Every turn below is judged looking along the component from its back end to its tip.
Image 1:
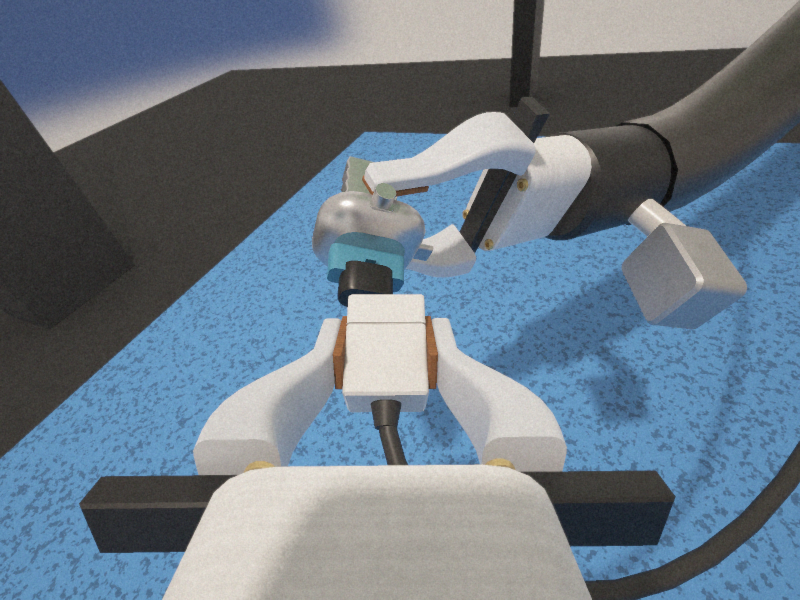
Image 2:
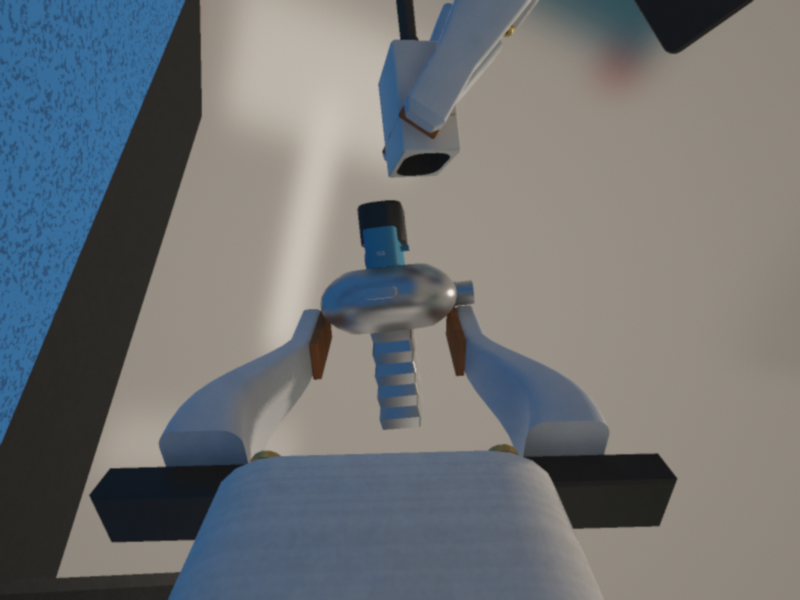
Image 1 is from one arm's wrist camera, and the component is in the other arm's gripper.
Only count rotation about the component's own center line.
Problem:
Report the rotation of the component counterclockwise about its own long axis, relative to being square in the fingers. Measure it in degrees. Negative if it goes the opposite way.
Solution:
6

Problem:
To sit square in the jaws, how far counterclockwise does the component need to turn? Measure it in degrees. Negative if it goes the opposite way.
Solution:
-6
